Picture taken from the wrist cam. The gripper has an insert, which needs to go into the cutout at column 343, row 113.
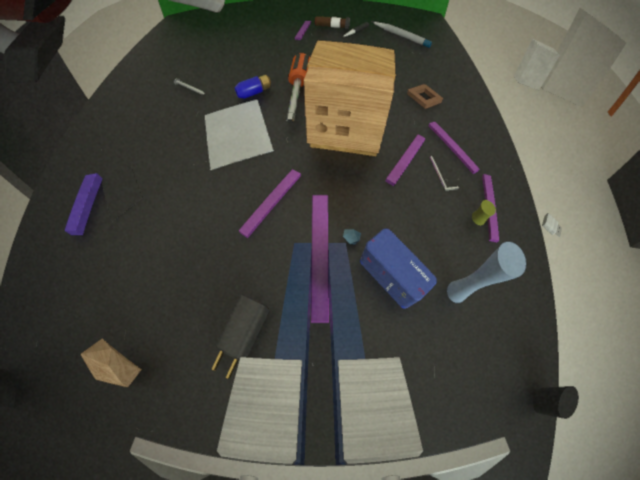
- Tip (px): (320, 197)
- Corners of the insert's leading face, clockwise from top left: (312, 195), (327, 195), (327, 199), (312, 199)
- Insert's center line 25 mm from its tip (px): (320, 232)
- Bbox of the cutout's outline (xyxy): [336, 109, 351, 116]
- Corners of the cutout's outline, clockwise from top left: (337, 109), (351, 111), (350, 116), (336, 115)
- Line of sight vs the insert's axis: 58°
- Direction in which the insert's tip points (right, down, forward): [0.00, -0.92, 0.40]
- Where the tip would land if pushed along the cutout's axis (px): (336, 116)
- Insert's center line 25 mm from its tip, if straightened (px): (313, 231)
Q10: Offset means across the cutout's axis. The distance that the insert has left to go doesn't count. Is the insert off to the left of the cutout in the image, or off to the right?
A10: It's off to the left.
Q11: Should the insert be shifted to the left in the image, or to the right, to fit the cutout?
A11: It should be shifted to the right.
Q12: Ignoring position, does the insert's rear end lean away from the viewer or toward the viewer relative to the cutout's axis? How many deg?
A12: 1° toward
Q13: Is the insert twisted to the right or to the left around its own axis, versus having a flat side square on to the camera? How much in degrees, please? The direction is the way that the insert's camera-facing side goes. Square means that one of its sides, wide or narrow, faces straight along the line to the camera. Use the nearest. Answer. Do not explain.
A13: 0°
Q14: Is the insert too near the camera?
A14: No
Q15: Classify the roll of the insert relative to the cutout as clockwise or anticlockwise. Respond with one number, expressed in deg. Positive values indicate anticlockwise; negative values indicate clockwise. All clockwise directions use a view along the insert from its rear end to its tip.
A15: 0
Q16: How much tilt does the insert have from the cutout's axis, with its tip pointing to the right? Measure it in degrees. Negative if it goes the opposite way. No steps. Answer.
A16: -9
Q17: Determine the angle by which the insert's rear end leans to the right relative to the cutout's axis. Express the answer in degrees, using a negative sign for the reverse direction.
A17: 9
